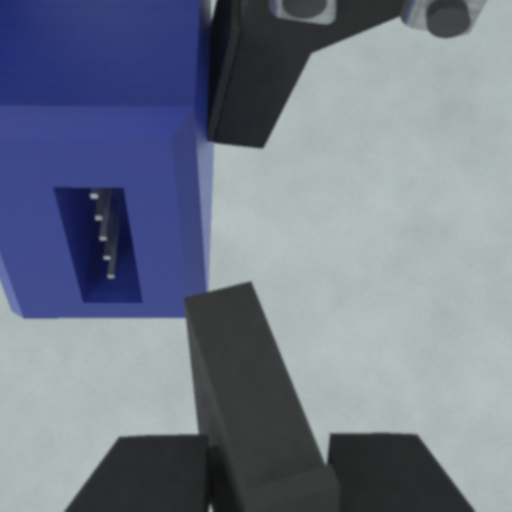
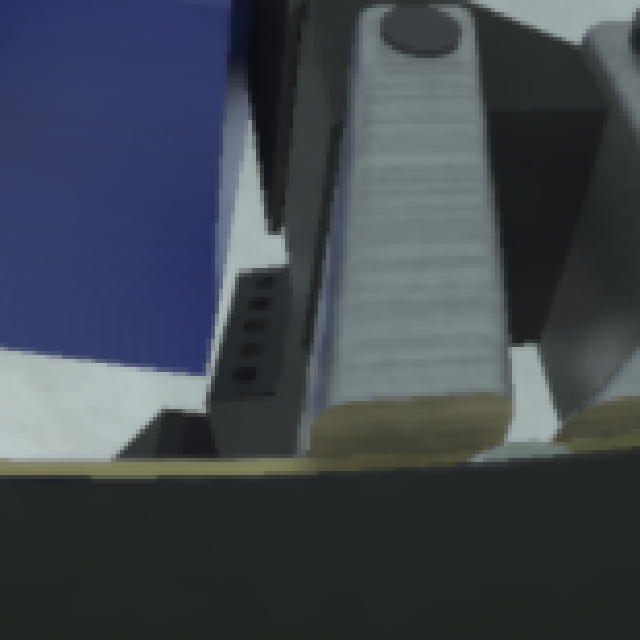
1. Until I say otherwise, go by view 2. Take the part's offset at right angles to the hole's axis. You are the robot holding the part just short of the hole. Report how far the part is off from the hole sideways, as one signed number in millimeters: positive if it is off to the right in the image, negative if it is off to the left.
+13.7 mm
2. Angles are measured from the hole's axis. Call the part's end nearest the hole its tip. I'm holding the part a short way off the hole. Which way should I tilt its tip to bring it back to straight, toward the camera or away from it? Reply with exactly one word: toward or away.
toward
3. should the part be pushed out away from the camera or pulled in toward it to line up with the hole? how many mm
pushed out away from the camera, 2.4 mm
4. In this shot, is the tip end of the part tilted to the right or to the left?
It's tilted to the left.
